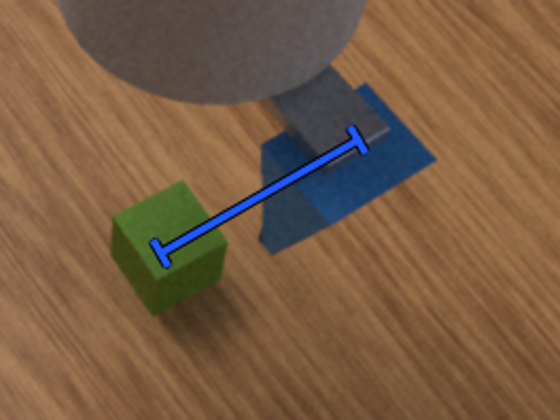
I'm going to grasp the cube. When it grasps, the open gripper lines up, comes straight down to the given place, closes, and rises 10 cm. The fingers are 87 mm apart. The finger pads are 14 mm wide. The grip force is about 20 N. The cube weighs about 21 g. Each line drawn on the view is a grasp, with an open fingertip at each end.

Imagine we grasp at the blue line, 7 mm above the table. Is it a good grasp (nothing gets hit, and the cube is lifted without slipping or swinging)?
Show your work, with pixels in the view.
Open fingertips: [160, 253] and [357, 140]
Way in: a finger hits the cube at [174, 238].
Answer: No
